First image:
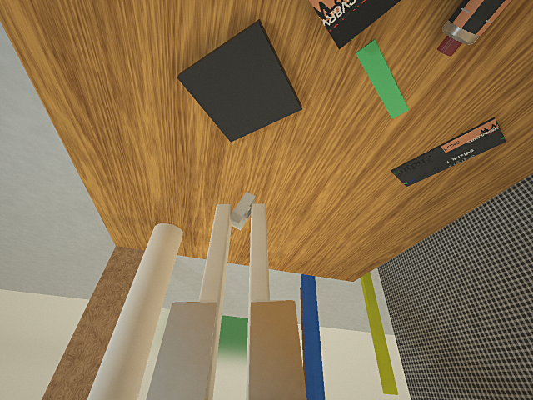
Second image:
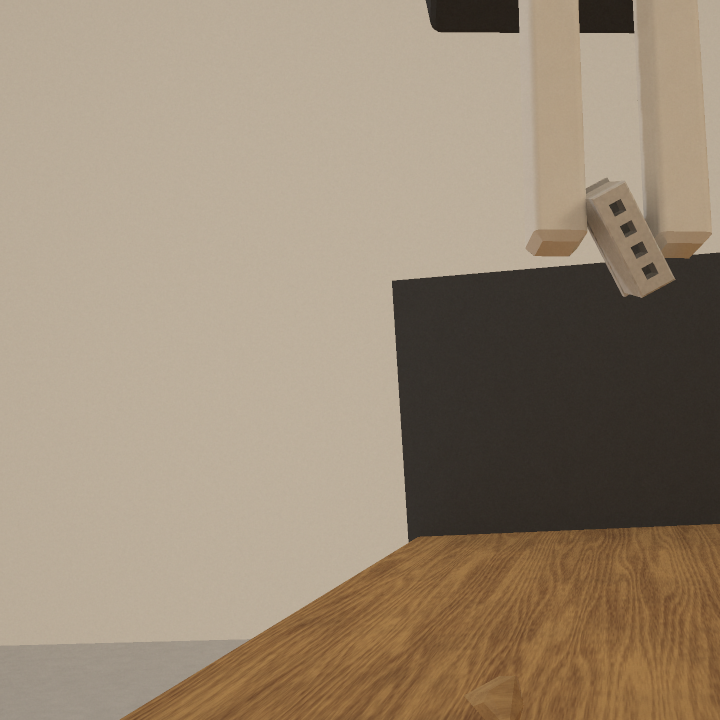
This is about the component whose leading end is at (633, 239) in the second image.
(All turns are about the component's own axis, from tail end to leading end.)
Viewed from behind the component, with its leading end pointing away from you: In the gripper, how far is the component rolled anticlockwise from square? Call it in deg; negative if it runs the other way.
-29

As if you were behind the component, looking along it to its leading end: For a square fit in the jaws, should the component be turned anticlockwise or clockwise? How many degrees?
Anticlockwise, 29°
